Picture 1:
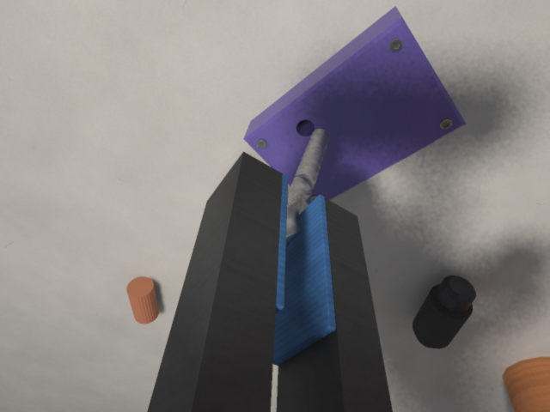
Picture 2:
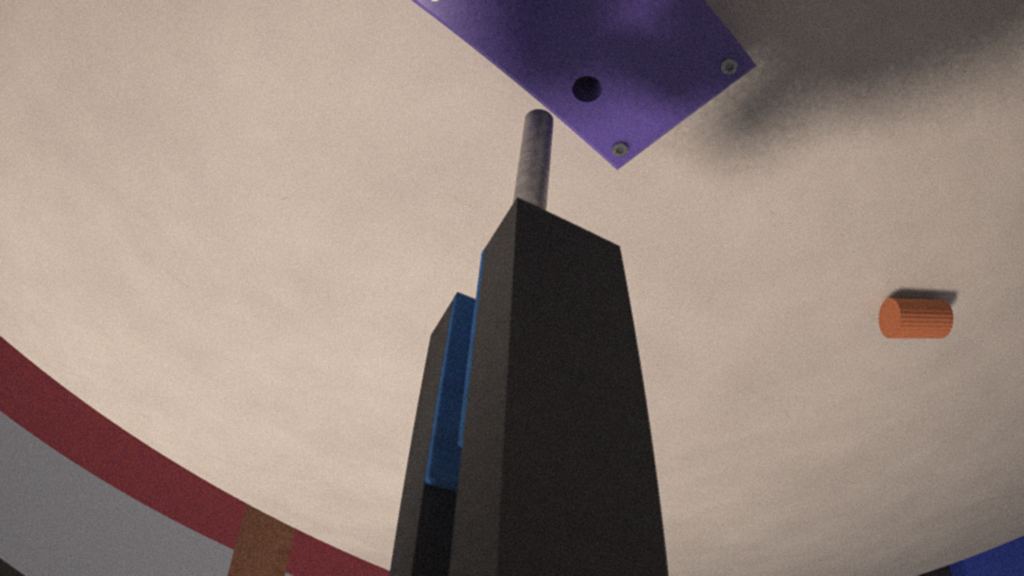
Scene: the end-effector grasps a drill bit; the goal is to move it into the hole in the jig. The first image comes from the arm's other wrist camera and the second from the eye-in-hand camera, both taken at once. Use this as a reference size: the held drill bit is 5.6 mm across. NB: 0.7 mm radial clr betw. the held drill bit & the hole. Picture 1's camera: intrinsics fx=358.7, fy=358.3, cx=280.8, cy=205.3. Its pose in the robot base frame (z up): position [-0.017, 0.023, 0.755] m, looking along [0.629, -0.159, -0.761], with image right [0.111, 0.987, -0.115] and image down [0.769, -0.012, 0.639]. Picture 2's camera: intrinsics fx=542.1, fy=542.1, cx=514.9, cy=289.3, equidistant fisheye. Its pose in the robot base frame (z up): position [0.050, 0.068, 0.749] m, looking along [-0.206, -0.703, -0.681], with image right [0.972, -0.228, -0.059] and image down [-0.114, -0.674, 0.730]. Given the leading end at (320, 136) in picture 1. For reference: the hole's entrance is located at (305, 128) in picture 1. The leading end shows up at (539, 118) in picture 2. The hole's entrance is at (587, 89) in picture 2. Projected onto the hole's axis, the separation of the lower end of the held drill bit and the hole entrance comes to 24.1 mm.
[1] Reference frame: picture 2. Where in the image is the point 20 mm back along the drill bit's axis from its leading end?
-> (531, 189)
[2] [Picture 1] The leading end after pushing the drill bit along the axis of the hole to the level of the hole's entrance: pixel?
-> (322, 103)
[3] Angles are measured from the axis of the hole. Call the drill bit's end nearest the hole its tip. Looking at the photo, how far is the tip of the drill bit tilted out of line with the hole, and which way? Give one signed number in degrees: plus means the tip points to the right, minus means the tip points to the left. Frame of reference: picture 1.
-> 7.4°
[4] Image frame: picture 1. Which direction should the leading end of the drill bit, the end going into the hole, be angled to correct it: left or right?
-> left
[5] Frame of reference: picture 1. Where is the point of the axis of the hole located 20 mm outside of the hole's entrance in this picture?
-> (301, 156)
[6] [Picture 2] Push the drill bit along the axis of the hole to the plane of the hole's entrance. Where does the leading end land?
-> (541, 69)
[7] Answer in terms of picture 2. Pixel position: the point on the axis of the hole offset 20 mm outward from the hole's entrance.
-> (591, 131)
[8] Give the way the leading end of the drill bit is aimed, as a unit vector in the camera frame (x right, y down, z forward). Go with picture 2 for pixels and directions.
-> [0.10, -0.81, 0.58]
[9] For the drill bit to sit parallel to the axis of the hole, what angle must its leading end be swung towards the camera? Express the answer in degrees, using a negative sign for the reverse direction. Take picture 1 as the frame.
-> +2.9
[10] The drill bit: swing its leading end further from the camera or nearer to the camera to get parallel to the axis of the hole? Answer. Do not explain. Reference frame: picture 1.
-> Nearer
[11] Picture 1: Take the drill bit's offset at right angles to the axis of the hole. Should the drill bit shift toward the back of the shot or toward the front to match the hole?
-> Toward the back
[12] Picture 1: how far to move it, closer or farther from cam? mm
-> farther, 10.4 mm
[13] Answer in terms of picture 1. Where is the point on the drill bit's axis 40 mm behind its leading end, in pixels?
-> (292, 213)
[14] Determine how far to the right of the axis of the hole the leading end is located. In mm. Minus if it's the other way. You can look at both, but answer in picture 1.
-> +5.4
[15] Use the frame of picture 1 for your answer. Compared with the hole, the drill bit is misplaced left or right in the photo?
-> Right
